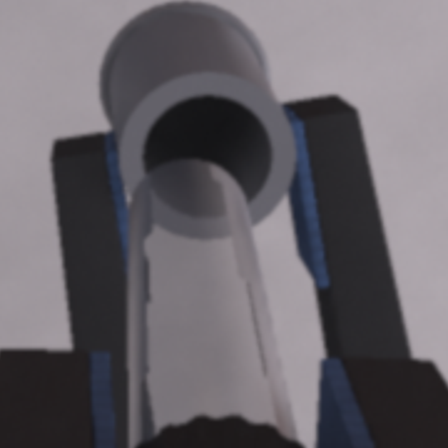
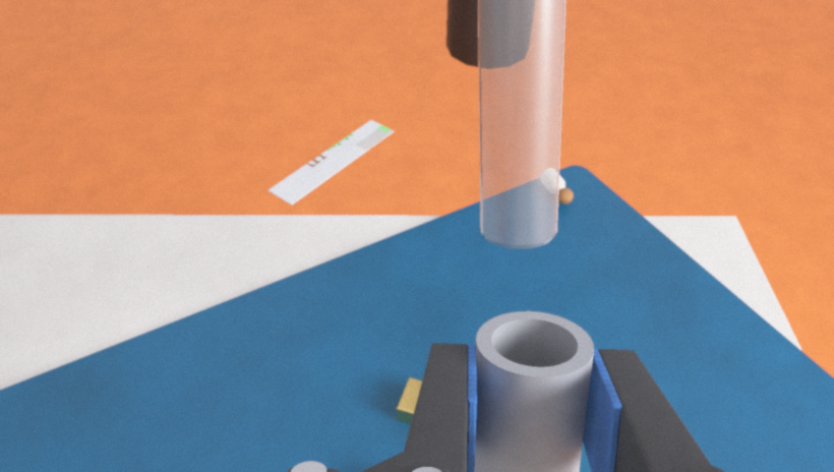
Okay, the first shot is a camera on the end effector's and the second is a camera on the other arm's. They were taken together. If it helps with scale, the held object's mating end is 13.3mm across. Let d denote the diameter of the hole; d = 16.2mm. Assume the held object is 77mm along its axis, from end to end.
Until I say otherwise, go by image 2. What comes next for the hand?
Swing the held object's back end 2 deg to the right, pivoting on its tip. Shift the held object 4.2 mm to the right. Then slide it straight in.
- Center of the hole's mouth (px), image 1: (207, 157)
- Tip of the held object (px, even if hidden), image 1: (187, 212)
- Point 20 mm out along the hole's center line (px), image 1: (223, 208)
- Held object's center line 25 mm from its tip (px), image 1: (196, 295)
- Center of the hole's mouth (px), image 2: (534, 341)
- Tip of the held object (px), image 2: (518, 234)
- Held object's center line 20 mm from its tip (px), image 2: (519, 123)
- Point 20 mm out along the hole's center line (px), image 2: (541, 246)
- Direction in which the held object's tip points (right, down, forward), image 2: [0.05, 0.91, 0.41]
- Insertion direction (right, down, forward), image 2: [0.01, 0.91, 0.42]
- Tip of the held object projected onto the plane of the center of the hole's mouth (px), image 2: (512, 338)
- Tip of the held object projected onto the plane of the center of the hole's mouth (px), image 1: (173, 156)

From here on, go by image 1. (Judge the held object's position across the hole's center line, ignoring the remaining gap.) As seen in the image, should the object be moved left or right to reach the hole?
Right

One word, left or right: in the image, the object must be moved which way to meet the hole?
right
